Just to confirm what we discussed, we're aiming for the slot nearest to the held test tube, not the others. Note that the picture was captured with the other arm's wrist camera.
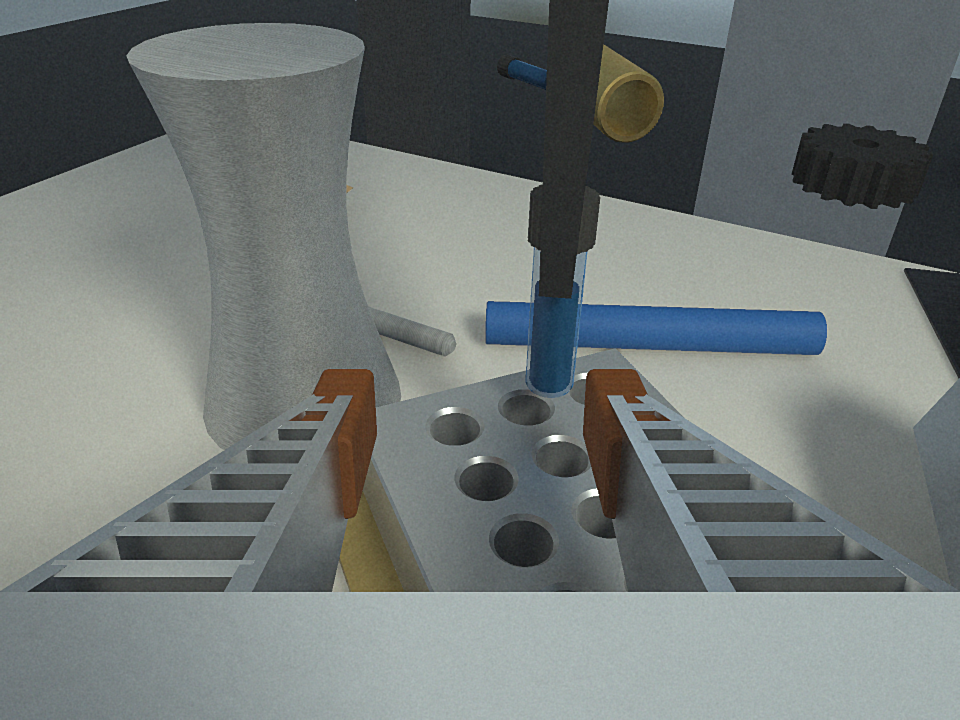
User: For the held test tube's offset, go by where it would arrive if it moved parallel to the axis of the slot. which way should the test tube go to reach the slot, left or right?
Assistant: left
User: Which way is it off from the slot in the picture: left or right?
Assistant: Right
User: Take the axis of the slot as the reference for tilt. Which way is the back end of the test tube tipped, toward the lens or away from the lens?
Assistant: Away from the lens
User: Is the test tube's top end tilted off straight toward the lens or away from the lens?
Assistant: Away from the lens, 2.4 degrees.
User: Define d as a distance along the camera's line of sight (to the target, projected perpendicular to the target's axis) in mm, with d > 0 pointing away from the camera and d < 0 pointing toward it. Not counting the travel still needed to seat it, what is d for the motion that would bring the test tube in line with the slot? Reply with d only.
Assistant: 1.0
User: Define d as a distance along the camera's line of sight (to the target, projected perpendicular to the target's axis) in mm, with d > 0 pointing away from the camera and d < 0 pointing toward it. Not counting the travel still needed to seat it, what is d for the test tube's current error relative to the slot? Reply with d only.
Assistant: -1.0
